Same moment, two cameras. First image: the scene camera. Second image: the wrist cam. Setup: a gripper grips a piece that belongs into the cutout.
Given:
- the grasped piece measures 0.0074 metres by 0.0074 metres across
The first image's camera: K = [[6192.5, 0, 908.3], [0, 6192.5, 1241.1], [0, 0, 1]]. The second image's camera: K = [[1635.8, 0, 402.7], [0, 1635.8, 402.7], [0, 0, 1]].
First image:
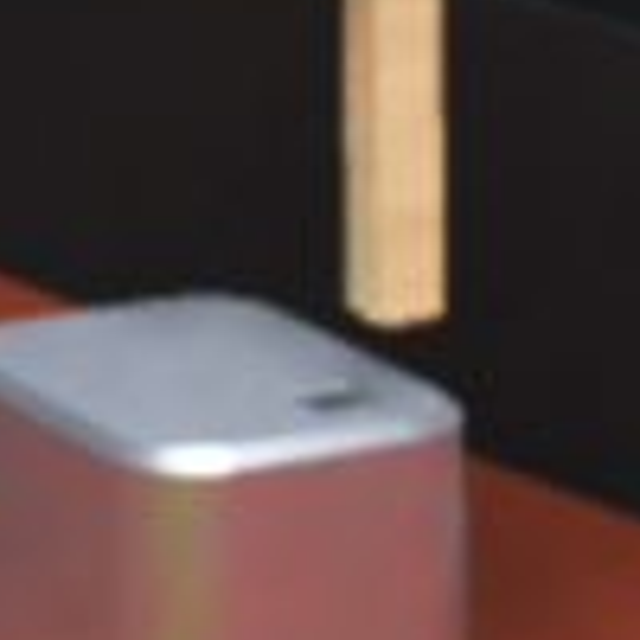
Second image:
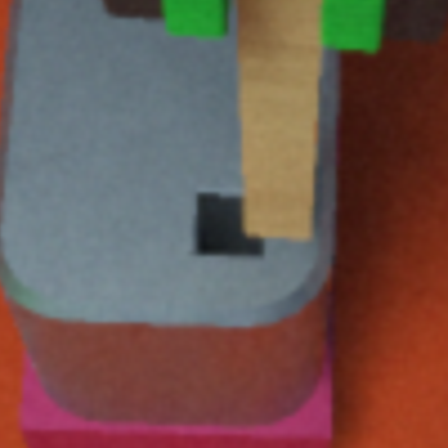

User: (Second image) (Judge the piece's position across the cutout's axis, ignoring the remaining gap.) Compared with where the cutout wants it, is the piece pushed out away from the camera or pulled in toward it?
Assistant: Pulled in

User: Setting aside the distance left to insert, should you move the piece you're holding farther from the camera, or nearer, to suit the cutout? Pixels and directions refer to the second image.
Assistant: Farther

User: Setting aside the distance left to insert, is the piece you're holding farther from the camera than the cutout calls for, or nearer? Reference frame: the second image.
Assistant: Nearer

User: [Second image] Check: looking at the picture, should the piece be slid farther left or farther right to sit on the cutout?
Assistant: Farther left

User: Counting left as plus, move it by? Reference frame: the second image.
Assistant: 6.0 mm

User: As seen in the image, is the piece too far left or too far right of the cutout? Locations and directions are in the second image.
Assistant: Too far right
